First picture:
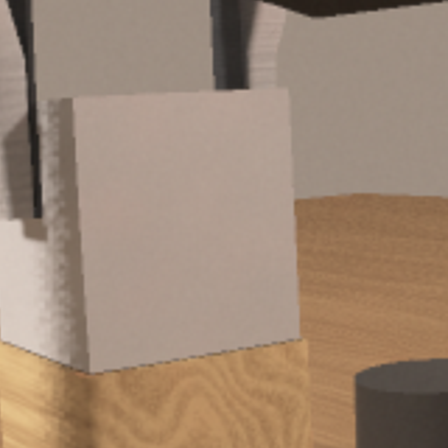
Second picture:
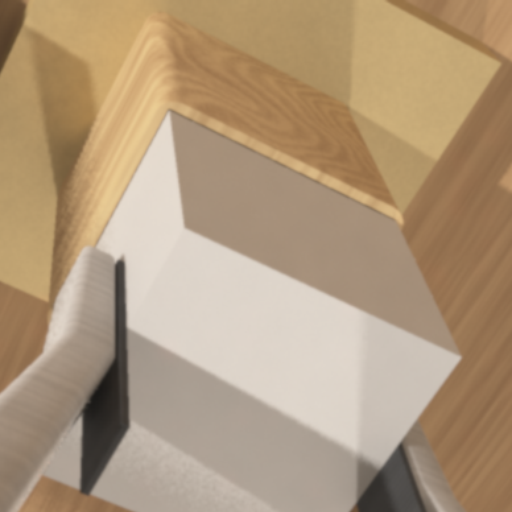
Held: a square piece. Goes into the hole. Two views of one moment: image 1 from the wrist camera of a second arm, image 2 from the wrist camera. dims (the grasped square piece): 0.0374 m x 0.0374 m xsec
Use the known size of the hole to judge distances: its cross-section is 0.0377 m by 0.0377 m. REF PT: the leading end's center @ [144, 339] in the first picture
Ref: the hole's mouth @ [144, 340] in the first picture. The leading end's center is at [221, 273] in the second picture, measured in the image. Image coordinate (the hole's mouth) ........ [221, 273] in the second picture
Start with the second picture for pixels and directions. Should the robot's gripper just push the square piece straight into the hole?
Yes. It's lined up and straight, so guide it straight in.
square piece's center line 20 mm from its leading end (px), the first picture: [137, 220]
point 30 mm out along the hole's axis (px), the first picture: [133, 161]
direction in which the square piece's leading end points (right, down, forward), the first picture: [0.05, 0.99, 0.10]
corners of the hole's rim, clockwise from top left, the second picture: [168, 108], [397, 220], [268, 416], [53, 323]
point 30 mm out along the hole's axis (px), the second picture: [239, 373]
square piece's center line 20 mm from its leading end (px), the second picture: [233, 337]
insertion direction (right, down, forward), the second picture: [-0.01, -0.51, 0.86]
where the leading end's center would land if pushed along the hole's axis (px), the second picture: [221, 272]
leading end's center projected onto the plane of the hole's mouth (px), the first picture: [144, 340]
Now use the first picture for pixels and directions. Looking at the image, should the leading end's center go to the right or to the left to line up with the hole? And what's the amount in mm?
0.0 mm
